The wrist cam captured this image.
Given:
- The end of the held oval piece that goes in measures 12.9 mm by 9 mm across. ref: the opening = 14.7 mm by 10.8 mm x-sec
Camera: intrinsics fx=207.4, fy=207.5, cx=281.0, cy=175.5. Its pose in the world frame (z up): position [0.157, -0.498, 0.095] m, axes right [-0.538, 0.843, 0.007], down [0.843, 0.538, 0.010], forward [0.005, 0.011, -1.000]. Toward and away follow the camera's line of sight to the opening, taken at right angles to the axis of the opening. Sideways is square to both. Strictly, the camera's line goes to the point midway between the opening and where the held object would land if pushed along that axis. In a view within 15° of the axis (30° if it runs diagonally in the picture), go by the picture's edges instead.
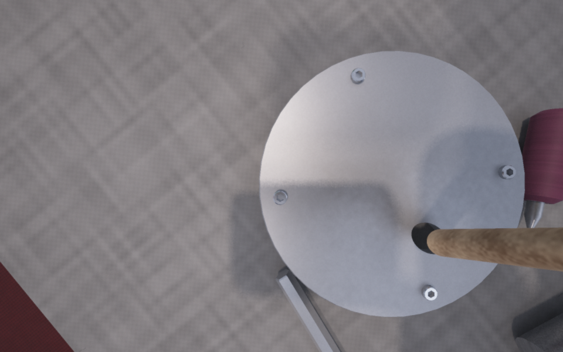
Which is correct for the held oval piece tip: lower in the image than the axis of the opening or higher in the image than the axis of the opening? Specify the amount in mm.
0.3 mm higher
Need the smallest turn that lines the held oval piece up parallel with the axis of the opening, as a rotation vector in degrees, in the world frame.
[0, 18, 0]
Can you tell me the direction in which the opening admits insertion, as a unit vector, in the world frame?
[0.00, 0.00, -1.00]
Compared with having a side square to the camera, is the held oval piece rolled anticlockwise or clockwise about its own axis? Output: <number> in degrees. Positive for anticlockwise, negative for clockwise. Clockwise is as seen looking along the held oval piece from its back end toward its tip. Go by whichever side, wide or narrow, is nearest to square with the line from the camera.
5
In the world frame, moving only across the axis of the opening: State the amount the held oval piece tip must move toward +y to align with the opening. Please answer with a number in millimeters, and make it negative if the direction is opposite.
1.0
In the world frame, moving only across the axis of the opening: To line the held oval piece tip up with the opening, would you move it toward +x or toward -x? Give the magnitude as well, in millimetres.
0.1 mm +x
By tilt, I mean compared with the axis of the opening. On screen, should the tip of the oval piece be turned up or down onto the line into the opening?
up
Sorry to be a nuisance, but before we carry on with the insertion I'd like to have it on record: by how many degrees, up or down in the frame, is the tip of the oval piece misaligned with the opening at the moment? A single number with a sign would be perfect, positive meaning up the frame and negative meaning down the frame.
-18°
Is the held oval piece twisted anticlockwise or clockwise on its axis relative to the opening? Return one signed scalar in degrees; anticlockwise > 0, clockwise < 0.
33
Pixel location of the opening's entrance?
[429, 238]
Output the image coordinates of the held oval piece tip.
[441, 242]
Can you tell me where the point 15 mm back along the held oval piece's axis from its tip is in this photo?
[490, 245]
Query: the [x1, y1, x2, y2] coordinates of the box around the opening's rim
[411, 222, 447, 254]
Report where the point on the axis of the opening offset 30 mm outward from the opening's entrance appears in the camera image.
[521, 278]
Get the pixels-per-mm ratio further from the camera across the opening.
2.6
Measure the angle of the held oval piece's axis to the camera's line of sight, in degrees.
46
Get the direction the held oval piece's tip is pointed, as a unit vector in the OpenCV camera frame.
[-0.17, 0.26, 0.95]
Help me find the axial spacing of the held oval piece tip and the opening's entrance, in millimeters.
6.8
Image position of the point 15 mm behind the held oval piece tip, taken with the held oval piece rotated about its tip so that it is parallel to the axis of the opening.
[484, 260]
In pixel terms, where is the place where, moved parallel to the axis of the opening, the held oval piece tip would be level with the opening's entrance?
[427, 236]
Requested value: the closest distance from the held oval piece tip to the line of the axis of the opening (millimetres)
1.1
